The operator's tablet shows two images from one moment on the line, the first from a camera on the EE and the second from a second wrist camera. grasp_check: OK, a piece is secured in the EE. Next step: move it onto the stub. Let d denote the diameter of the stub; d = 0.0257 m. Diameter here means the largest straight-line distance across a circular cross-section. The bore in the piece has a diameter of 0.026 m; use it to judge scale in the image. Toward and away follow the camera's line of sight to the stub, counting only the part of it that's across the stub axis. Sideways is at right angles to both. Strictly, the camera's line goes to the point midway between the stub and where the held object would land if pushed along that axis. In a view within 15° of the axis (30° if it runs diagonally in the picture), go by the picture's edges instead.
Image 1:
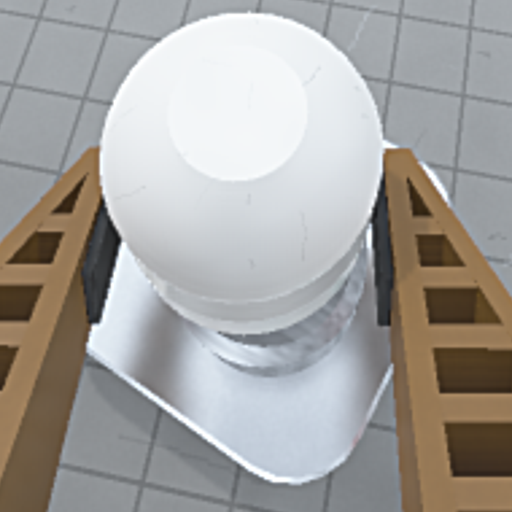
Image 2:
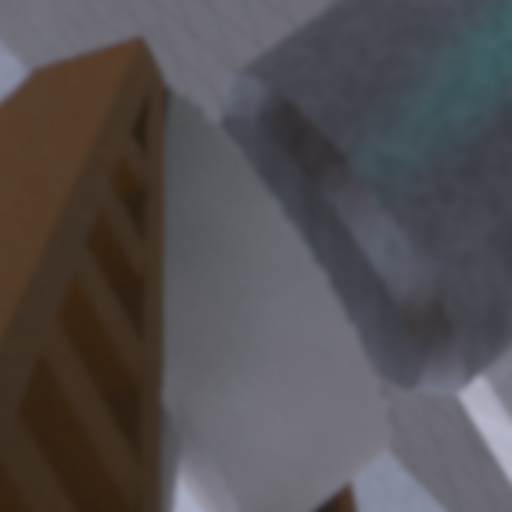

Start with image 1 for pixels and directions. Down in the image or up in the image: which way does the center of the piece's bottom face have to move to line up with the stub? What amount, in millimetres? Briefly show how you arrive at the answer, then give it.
Leading end at [250, 204], stub at [266, 250]
Gap along the axis ≈ 2.1 mm
Pushed straight on, it lands at [251, 208]
Its miss has a component of 42.4 px up in the image
Scale that way ≈ 8.27 px/mm
Offset = 42.4 / 8.27 = 5.1 mm
Answer: 5.1 mm down

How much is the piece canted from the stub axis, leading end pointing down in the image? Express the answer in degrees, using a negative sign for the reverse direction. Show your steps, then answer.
Leading end at [250, 204]
30 mm back along its center line: [240, 128]
If it were straight, that would be at [233, 136]
The difference has a component of 7.7 px up in the image
At about 10.16 px/mm, that's 7.7 / 10.16 = 0.8 mm
Its back end leans asin(0.8 / 30) = 2° that way, so its leading end points down in the image
Answer: +2
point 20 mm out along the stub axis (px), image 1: [259, 217]
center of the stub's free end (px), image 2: [314, 251]
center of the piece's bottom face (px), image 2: [262, 261]
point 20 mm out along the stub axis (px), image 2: [62, 446]
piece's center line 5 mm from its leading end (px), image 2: [203, 303]
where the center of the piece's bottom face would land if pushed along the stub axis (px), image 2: [286, 242]
